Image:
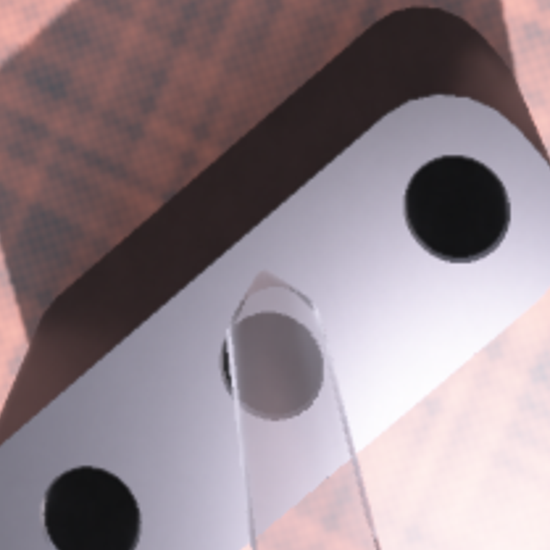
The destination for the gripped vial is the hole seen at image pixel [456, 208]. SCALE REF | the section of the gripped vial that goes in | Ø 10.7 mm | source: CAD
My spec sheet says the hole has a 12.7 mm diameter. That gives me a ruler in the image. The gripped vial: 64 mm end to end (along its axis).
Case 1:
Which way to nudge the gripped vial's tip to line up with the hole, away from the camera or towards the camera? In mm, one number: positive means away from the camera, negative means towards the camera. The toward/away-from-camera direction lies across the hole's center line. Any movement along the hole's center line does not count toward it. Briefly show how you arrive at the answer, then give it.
Leading end at [265, 281], hole at [456, 208]
Gap along the axis ≈ 11.6 mm
Pushed straight in, it lands at [270, 225]
Its miss has a component of 16.1 px away from the camera
Scale that way ≈ 8.01 px/mm
Offset = 16.1 / 8.01 = 2.0 mm
Final answer: -2.0
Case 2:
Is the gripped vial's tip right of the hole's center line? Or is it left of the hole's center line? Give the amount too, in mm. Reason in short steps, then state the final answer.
Leading end at [265, 281], hole at [456, 208]
Gap along the axis ≈ 11.6 mm
Pushed straight in, it lands at [270, 225]
Its miss has a component of 186.9 px left
Scale that way ≈ 7.8 px/mm
Offset = 186.9 / 7.8 = 24.0 mm
Final answer: Left, 24.0 mm
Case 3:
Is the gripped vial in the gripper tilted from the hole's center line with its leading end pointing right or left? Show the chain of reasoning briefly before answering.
Leading end at [265, 281]
30 mm back along its center line: [305, 494]
If it were straight, that would be at [244, 492]
The difference has a component of 59.8 px right
At about 11.22 px/mm, that's 59.8 / 11.22 = 5.3 mm
Its tail end leans asin(5.3 / 30) = 10° that way, so its leading end points left
Final answer: Left
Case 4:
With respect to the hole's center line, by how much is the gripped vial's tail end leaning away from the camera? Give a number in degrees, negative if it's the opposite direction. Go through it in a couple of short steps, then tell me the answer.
If it were straight, the gripped vial would be seen about 31° from end-on
It's seen about 32° from end-on
Its tail end leans 32 - 31 = 1° away from the camera, so its leading end points towards the camera
Final answer: 1
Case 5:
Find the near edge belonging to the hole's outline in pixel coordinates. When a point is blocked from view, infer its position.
[453, 158]
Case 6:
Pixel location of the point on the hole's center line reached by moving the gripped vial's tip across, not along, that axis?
[469, 264]
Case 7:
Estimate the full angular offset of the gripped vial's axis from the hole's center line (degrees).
10 deg
